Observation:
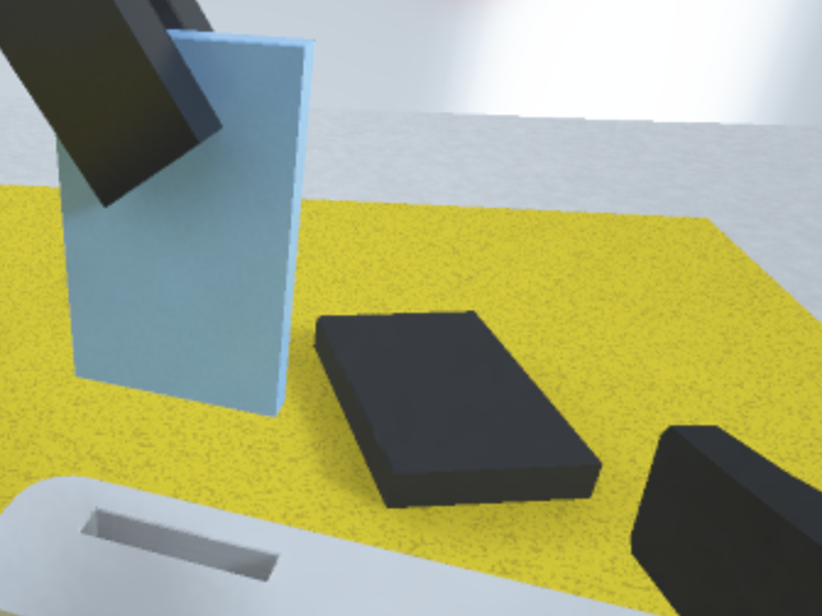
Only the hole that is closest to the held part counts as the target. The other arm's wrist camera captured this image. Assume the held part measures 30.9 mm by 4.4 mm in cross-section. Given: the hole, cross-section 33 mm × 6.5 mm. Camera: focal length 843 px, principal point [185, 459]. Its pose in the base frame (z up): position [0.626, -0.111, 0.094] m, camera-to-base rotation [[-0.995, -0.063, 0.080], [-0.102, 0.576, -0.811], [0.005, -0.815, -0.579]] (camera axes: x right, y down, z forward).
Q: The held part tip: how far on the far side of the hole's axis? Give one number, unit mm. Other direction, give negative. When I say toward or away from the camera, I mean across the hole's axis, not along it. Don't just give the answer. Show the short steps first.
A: Tip at [177, 390], hole at [177, 542]
Gap along the axis ≈ 29.4 mm
Pushed straight in, it lands at [177, 542]
Its miss has a component of 0.0 px towards the camera
Scale that way ≈ 3.98 px/mm
Offset = 0.0 / 3.98 = 0.0 mm
So: 0.0

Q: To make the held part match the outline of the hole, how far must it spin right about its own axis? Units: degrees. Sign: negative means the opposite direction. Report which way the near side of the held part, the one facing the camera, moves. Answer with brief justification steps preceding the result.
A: Across its tip, its midline runs from [81, 370] to [279, 410]
Matched to the hole, that would run from [81, 370] to [279, 410]
So it's rolled about 0°
So: 0

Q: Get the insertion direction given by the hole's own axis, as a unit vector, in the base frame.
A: [0.00, 0.00, -1.00]

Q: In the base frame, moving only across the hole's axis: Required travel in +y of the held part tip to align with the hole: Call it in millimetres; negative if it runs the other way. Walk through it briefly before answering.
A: Move right ≈ 0.0 mm, along [-0.99, -0.11, 0.00]
Move away from the camera ≈ 0.0 mm, along [0.11, -0.99, 0.00]
y: 0.0 × -0.11 + 0.0 × -0.99 = 0.0 mm
So: 0.0

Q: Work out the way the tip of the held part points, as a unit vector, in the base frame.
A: [0.00, 0.00, -1.00]

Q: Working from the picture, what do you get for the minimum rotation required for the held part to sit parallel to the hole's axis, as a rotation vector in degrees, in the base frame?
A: [0, 0, 0]

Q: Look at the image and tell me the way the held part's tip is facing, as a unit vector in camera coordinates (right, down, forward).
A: [-0.01, 0.82, 0.58]

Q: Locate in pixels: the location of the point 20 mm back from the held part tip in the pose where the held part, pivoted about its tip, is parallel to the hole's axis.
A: [177, 259]
